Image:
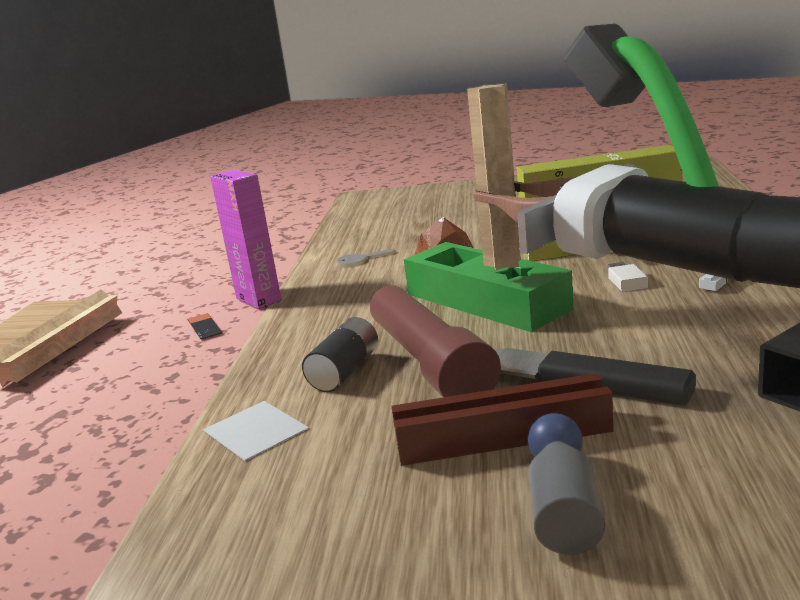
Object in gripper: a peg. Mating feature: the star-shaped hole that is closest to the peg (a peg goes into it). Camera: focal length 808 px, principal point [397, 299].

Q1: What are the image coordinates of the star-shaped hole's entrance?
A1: [516, 271]
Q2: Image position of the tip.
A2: [503, 264]
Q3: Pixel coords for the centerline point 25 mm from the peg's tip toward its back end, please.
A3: [500, 226]
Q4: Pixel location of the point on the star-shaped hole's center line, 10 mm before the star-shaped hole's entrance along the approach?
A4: [515, 257]
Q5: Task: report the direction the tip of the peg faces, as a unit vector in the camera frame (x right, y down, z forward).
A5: [0.12, 0.94, 0.32]
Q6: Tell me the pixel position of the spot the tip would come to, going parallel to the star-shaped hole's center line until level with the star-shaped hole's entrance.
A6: [505, 281]
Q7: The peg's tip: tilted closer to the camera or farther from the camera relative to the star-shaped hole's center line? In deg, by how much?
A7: 3° closer
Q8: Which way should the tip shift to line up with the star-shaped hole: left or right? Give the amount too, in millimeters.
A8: 7.7 mm right
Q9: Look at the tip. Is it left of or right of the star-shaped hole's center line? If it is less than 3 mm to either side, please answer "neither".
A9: Left
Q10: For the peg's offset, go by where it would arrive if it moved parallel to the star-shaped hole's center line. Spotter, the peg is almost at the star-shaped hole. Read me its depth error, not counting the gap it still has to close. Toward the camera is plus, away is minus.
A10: +15.6 mm
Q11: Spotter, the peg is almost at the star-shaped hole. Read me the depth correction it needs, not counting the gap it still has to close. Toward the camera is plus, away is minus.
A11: -15.6 mm
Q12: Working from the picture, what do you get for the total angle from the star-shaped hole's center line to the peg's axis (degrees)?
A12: 3
